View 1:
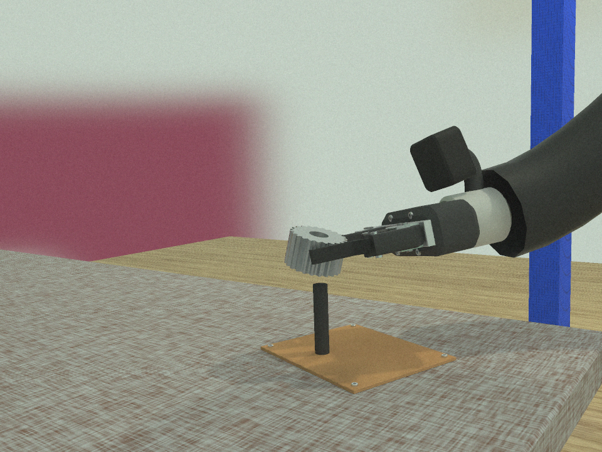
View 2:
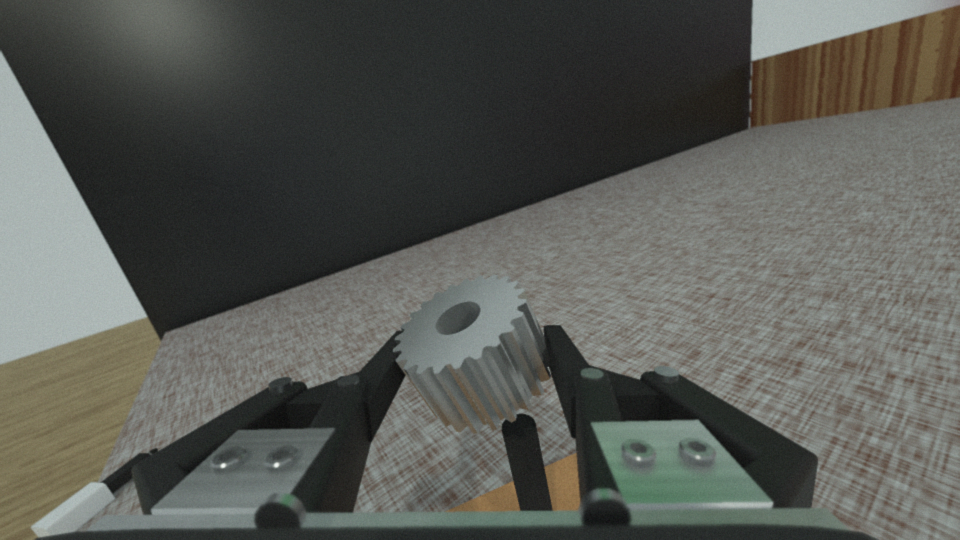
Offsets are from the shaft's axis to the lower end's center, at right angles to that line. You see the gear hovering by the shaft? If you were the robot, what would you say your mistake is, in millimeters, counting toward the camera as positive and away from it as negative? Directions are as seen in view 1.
+7.7 mm

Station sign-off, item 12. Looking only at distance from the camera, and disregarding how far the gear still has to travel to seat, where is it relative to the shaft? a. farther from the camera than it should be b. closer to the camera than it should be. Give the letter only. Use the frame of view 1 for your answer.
b

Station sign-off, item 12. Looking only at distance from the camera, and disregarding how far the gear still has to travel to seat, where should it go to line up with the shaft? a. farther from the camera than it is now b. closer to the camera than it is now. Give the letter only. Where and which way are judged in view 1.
a

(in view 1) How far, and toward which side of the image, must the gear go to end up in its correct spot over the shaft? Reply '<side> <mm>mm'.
right 4.9mm

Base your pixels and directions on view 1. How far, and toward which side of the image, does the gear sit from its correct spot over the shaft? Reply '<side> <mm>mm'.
left 4.9mm

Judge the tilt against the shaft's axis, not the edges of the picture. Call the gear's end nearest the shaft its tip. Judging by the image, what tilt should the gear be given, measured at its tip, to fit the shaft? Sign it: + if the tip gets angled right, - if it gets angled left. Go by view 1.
13°

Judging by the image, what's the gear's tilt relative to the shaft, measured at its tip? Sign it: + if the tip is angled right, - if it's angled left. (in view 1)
-13°

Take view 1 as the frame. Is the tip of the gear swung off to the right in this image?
No.

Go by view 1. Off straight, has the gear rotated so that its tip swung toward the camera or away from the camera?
Away from the camera

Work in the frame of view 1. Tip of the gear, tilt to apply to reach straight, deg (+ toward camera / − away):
8°

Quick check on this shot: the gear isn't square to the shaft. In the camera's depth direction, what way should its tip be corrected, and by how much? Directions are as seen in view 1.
Toward the camera, 8°
